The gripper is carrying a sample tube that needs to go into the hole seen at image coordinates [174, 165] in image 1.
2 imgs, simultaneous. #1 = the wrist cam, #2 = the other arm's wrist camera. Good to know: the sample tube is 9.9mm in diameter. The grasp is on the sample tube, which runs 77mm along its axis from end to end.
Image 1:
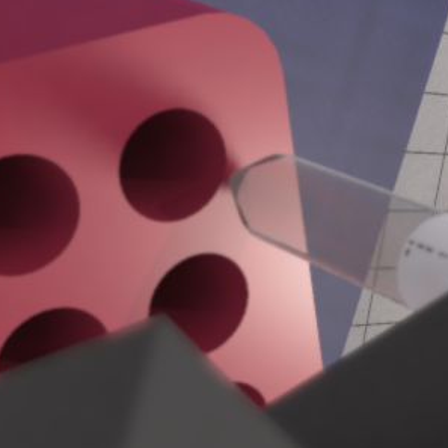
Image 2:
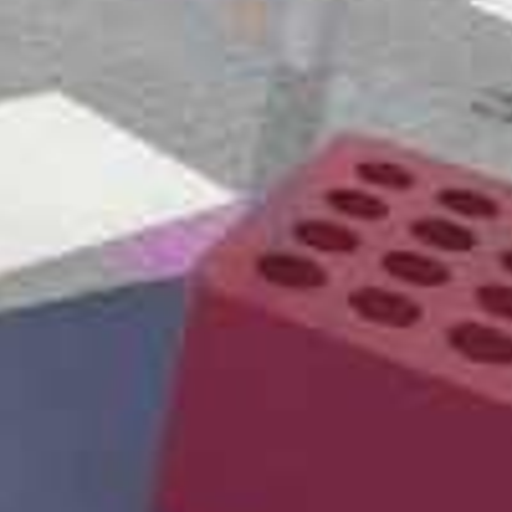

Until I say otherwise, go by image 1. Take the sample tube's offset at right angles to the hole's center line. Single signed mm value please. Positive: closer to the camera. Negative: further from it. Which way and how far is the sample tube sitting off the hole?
-8.0
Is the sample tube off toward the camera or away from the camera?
away from the camera
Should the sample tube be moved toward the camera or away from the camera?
toward the camera
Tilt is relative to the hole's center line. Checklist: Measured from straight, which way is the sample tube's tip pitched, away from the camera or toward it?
The tip is pitched 5° away from the camera.
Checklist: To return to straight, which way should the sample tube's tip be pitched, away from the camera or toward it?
The tip should be pitched 5° toward the camera.
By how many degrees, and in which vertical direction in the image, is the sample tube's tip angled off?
2° down
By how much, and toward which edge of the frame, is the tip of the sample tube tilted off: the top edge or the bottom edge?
2° toward the bottom edge
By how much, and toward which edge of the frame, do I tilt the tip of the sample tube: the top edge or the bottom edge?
2° toward the top edge
